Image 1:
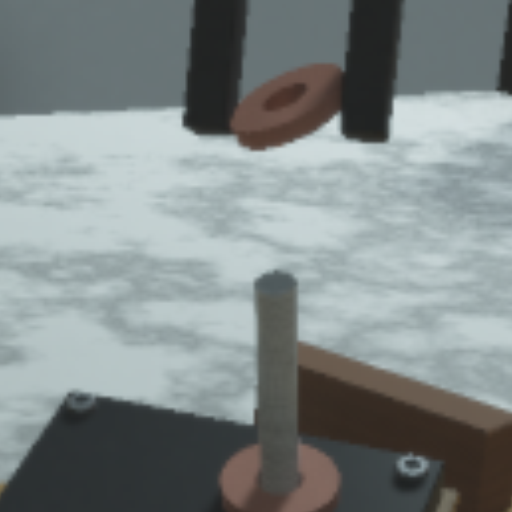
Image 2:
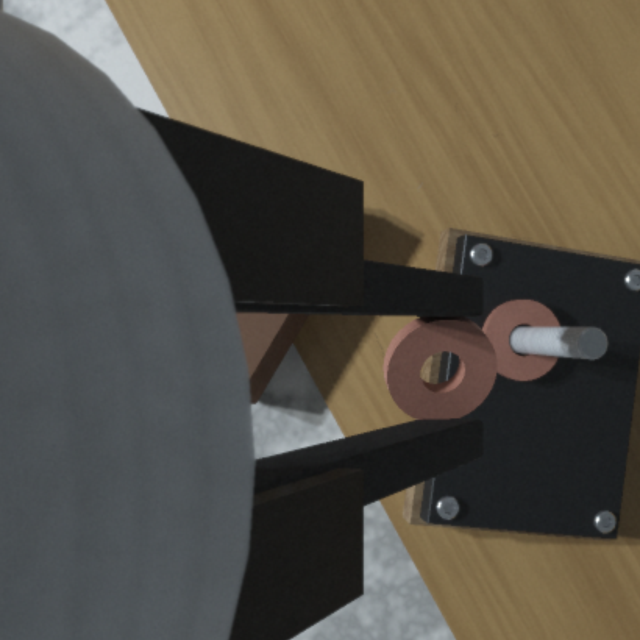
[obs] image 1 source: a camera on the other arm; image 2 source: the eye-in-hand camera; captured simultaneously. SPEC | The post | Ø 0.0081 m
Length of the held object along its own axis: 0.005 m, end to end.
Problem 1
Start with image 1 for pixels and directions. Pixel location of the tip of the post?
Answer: (275, 280)
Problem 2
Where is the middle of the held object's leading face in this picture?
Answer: (293, 116)
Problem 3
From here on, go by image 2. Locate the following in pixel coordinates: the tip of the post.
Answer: (593, 343)
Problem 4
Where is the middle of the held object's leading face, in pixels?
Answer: (437, 363)
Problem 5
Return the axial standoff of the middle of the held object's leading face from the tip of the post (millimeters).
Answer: 11.6
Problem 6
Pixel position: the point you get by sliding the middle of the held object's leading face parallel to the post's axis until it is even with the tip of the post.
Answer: (425, 361)
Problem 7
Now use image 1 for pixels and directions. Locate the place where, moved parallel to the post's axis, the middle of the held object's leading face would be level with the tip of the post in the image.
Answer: (294, 166)
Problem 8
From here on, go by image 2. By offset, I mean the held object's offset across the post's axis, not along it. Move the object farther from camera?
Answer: Yes
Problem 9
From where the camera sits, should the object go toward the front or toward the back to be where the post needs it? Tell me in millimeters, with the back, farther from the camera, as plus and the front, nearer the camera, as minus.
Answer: +42.0 mm
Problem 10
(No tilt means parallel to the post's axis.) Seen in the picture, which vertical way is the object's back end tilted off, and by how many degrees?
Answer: Down, 22°
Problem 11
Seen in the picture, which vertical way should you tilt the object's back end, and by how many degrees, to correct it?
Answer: Up, 22°
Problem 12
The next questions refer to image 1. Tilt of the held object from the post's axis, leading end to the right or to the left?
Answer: right
